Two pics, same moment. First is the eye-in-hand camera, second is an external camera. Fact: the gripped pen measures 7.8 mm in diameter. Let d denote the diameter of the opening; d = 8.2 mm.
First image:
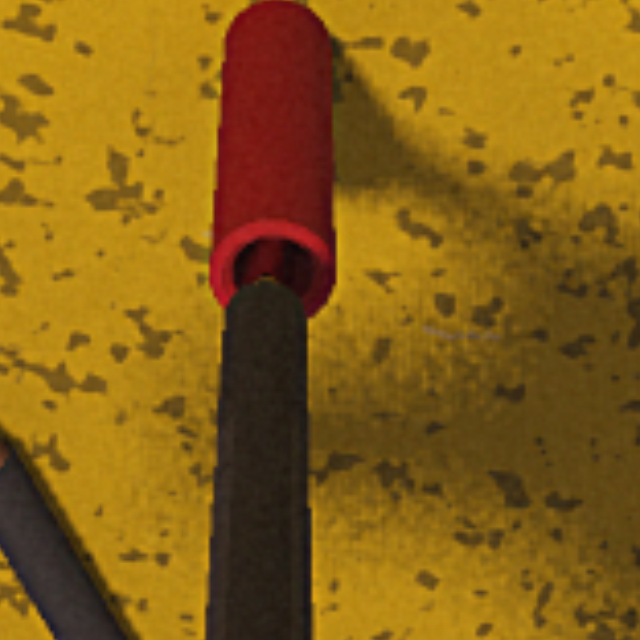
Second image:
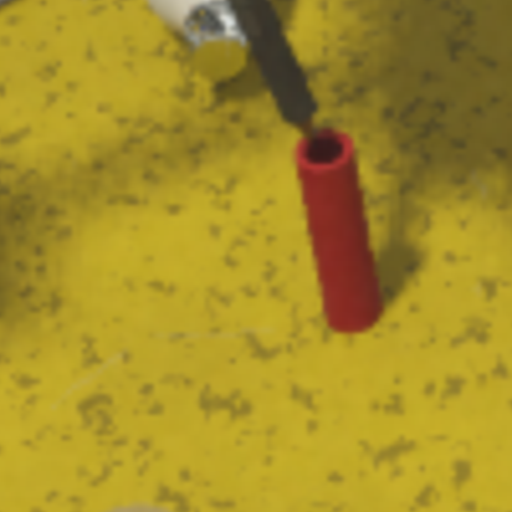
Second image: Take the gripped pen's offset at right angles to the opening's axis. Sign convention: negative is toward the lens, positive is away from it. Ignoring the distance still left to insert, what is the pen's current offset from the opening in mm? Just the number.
-1.1
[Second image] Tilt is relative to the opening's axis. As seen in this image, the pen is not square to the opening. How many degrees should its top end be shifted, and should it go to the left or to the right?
10 degrees, to the right
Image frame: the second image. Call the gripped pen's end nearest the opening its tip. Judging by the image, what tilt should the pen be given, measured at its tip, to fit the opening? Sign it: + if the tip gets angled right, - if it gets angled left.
-10°
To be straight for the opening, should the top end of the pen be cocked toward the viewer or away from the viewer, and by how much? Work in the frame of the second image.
Away from the viewer, 2°
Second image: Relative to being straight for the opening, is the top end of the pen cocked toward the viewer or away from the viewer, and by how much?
Toward the viewer, 2°
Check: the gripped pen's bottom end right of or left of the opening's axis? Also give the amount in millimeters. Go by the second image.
1.6 mm left
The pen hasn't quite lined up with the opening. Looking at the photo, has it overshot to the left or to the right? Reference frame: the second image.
It has overshot to the left.
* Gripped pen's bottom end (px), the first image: (265, 276)
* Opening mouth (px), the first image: (272, 277)
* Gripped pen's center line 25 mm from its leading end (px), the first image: (263, 393)
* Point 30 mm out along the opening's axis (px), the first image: (268, 476)
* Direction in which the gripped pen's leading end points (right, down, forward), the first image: [-0.01, -0.18, 0.98]
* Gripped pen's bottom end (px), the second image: (315, 143)
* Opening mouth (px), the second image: (323, 148)
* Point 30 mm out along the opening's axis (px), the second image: (302, 35)
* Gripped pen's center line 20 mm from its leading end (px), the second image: (284, 76)
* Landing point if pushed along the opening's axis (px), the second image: (316, 153)
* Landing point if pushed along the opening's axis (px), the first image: (266, 262)
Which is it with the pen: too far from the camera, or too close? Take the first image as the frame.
Too close to the camera, 1.8 mm.
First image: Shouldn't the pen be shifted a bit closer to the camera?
No
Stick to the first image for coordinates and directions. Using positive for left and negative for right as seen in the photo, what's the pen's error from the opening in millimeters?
+0.7 mm
